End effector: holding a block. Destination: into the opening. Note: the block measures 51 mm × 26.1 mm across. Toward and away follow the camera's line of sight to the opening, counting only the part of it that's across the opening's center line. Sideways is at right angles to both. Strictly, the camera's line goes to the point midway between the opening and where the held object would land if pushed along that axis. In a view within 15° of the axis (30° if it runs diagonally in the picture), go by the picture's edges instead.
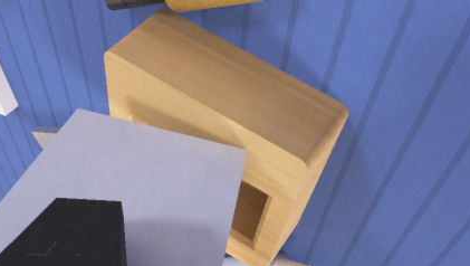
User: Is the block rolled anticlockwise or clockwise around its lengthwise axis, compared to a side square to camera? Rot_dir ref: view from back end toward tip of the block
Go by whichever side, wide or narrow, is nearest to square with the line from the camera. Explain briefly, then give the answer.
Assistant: Across its tip, its midline runs from (79, 146) to (238, 185)
Square to the camera, that would run from (81, 127) to (232, 201)
So it's rolled about 15° anticlockwise
So: Anticlockwise
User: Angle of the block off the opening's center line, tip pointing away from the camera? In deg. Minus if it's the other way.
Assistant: 25
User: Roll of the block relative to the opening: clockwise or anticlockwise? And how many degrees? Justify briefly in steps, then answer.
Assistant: Across its tip, its midline runs from (79, 146) to (238, 185)
Matched to the opening, that would run from (79, 142) to (237, 188)
So it's rolled about 3° anticlockwise
So: Anticlockwise, 3 degrees
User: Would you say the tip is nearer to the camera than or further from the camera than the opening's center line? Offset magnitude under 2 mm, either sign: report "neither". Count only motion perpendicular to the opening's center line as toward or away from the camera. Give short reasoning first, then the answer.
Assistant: Tip at (159, 166), opening at (192, 184)
Gap along the axis ≈ 12.8 mm
Pushed straight in, it lands at (182, 141)
Its miss has a component of 24.1 px nearer to the camera
Scale that way ≈ 1.64 px/mm
Offset = 24.1 / 1.64 = 14.7 mm
So: Nearer
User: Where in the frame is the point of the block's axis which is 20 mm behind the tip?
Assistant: (142, 203)
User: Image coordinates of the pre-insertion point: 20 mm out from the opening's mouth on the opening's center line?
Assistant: (159, 222)
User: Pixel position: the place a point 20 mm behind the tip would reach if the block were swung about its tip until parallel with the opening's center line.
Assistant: (119, 208)
